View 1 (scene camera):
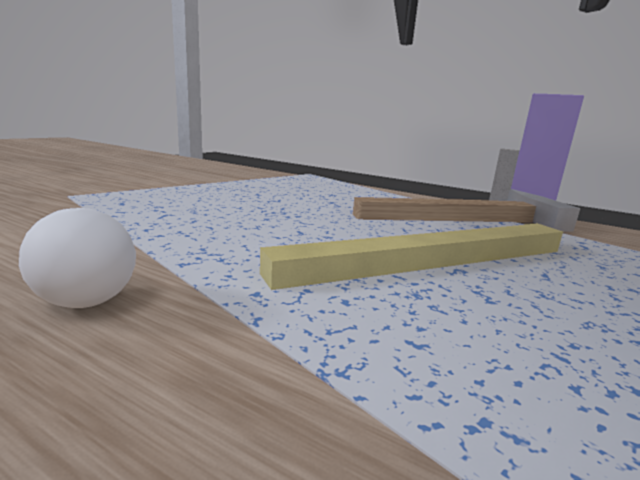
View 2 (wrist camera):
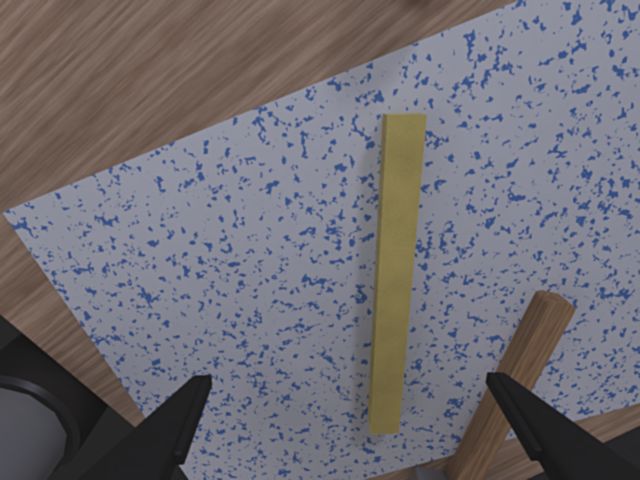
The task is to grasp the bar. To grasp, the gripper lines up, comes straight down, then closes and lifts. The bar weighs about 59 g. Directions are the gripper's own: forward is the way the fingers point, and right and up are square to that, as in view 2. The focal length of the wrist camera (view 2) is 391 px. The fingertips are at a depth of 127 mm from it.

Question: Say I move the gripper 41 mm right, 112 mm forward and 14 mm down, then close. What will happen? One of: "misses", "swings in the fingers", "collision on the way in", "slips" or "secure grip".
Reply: secure grip

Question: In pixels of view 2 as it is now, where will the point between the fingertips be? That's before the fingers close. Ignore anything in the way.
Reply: (401, 269)
